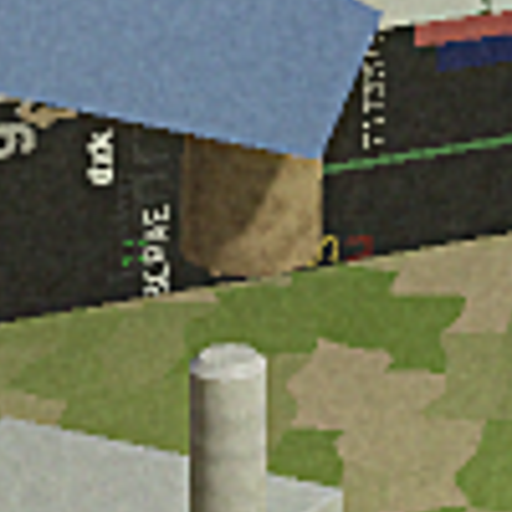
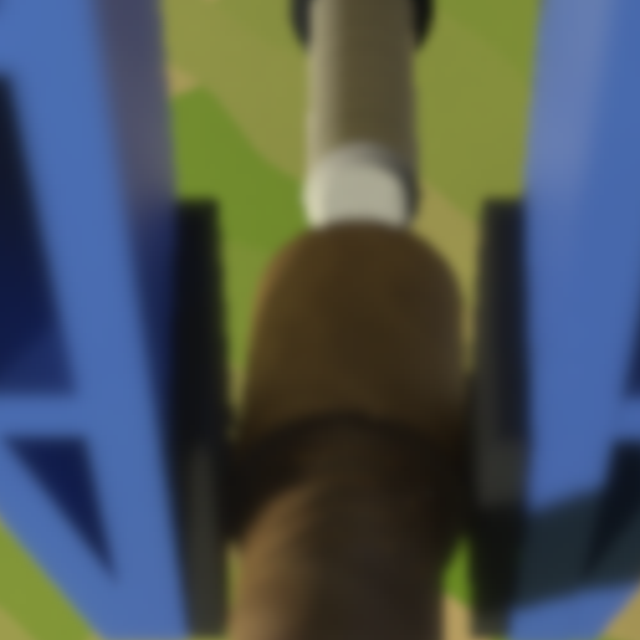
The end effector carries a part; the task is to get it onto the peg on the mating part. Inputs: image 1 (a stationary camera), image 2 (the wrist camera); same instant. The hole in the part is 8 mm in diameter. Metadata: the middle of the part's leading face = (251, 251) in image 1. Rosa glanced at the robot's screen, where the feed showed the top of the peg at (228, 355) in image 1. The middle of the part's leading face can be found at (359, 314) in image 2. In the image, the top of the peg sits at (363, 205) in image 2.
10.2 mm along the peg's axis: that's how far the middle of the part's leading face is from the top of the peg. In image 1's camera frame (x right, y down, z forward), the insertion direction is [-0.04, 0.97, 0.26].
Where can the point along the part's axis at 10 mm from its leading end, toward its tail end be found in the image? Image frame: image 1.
(252, 153)
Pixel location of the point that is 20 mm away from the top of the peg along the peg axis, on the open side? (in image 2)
(364, 355)
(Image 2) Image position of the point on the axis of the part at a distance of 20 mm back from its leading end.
(348, 484)
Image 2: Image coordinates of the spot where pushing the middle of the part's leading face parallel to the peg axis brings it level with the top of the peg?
(359, 240)
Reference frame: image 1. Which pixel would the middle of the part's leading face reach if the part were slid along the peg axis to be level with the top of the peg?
(251, 350)
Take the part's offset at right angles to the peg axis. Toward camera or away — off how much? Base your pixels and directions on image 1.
1.0 mm away from the camera.
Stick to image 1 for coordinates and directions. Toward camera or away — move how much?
1.0 mm toward the camera.
